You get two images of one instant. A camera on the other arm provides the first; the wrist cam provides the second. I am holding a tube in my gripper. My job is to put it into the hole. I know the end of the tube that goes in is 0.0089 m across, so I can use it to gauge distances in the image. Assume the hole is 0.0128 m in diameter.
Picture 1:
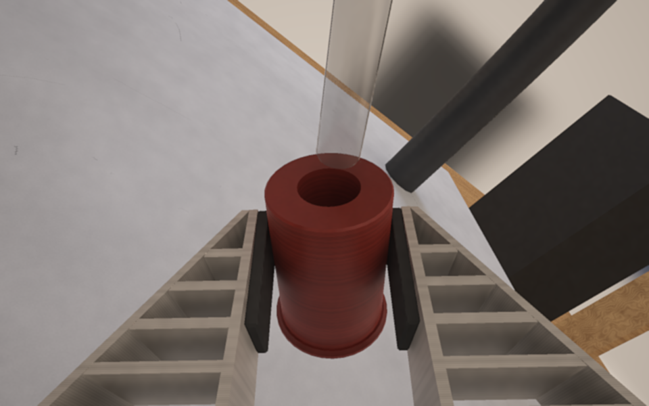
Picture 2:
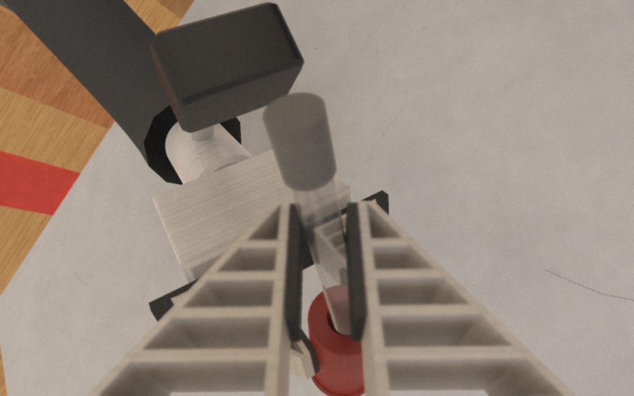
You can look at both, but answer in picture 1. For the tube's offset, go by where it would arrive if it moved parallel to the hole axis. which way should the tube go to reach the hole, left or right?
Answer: left
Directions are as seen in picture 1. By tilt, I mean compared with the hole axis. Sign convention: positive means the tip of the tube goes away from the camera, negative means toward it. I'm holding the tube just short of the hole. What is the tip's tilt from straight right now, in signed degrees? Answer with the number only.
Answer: 3
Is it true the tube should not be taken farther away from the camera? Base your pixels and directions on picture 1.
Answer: Yes
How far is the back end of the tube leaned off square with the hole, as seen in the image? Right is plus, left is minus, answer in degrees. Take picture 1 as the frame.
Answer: 8°
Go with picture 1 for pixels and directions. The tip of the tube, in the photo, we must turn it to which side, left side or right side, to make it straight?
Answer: right
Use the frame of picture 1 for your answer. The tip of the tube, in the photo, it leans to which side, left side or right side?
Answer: left
